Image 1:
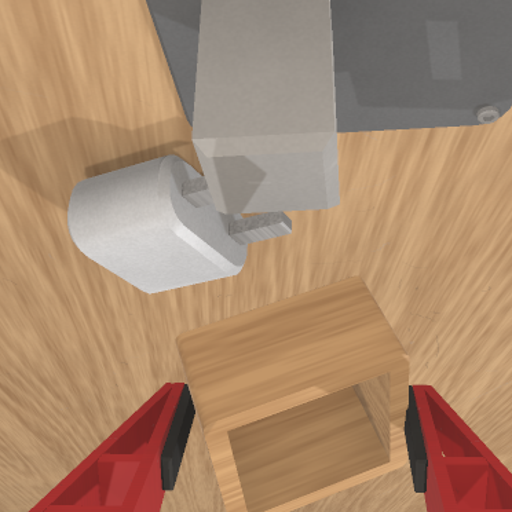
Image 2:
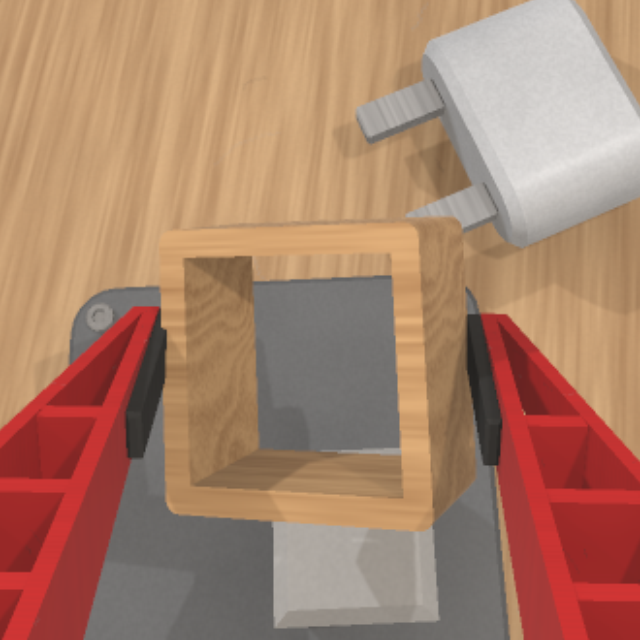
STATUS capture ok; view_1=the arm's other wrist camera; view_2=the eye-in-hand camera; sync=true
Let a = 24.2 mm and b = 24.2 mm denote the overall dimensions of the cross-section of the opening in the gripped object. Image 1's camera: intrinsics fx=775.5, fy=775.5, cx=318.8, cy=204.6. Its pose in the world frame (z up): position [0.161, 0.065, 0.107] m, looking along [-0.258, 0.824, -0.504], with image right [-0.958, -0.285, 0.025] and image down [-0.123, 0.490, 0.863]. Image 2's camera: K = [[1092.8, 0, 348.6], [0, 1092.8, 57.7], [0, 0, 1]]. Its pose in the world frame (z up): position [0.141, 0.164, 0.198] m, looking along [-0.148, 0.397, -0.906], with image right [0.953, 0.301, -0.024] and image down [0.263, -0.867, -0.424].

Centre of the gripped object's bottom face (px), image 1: [279, 363]
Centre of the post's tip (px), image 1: [270, 184]
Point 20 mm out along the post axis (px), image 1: [270, 302]
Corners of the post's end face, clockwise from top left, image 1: [207, 157], [322, 151], [327, 209], [225, 214]
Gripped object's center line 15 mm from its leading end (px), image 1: [311, 437]
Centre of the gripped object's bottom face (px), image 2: [346, 347]
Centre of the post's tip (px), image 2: [352, 534]
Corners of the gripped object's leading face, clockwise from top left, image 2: [229, 223], [462, 215], [478, 486], [237, 473]
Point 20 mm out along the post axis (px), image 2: [349, 529]
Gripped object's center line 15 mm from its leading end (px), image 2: [295, 369]
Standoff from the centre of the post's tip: 22.4 mm
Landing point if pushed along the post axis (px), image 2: [351, 377]
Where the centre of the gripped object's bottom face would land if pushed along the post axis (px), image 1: [279, 242]

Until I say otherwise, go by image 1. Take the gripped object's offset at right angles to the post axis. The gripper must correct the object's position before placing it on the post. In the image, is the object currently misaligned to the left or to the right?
To the right

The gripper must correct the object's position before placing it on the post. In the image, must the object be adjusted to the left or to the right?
To the left

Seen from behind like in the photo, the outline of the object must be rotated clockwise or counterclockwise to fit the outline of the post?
counterclockwise

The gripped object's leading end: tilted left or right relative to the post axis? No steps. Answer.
Left

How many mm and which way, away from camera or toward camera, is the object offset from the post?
19.7 mm away from the camera.

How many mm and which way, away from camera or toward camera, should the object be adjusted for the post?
19.7 mm toward the camera.

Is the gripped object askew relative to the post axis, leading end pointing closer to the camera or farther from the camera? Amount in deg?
Farther, 20 degrees
